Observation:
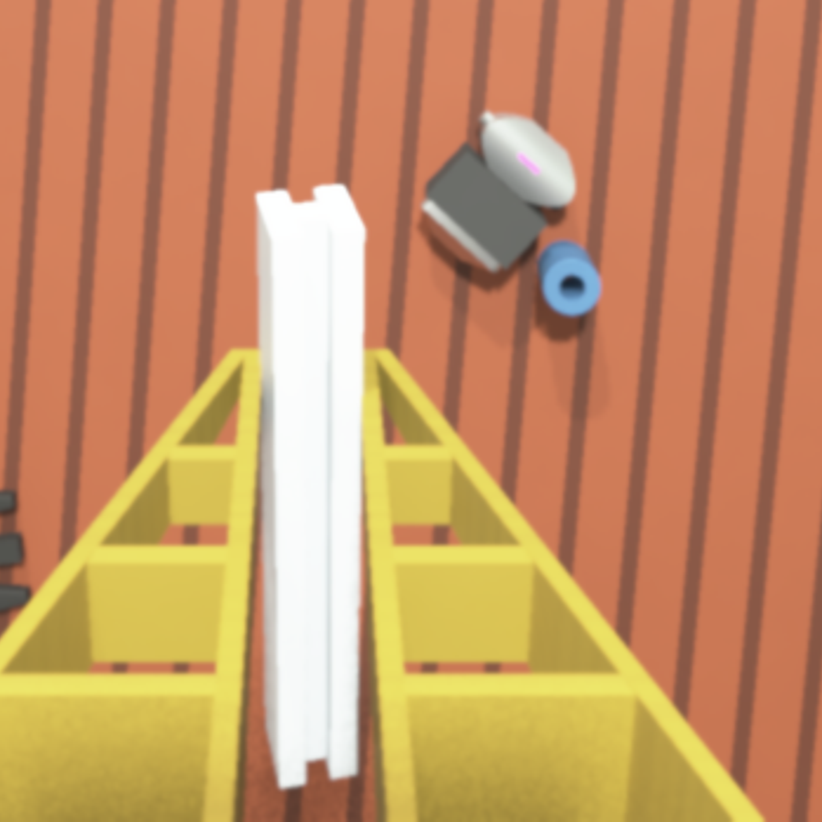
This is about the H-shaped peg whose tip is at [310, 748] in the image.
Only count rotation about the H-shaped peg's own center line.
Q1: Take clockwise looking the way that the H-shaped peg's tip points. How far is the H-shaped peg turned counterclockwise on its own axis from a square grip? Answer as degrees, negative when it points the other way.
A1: 12

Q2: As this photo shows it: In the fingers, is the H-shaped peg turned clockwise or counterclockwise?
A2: counterclockwise
